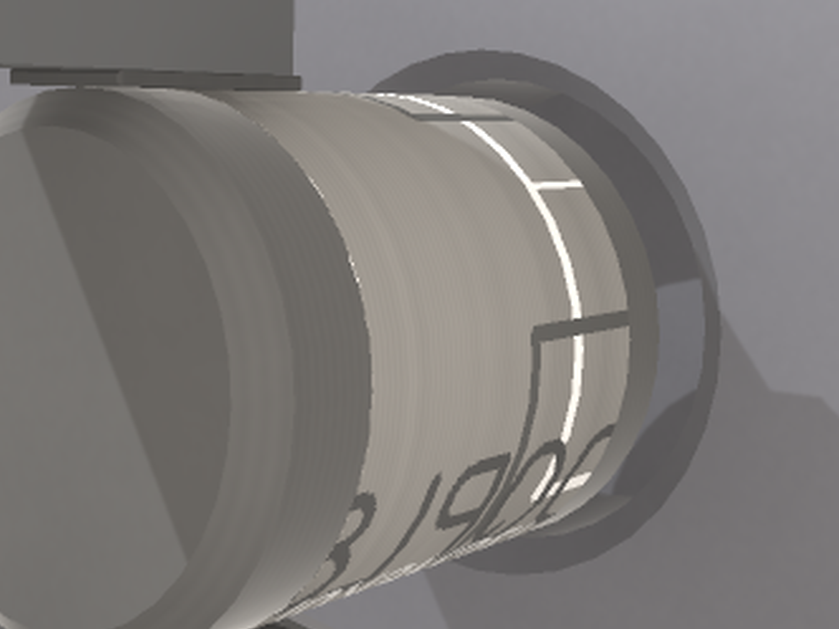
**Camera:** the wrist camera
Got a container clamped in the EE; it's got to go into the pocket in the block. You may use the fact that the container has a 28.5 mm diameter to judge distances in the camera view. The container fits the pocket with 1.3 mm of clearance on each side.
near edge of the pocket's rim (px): x=685, y=276
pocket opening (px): x=479, y=306
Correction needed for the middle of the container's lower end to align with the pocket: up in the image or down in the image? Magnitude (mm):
0.2 mm up
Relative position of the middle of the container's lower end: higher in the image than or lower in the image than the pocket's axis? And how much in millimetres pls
0.2 mm lower
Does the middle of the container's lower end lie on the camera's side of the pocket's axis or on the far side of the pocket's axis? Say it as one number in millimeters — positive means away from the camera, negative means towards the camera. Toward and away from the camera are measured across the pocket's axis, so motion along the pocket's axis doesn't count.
-1.0
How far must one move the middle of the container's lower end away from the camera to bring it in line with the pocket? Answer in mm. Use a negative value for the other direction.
1.0
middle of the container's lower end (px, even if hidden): x=479, y=309
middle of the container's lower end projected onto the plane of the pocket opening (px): x=491, y=307
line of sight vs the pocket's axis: 33°
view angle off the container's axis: 33°
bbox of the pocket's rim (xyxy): [302, 79, 690, 542]
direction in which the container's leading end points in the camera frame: [0.64, 0.08, 0.76]
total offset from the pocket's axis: 1.0 mm
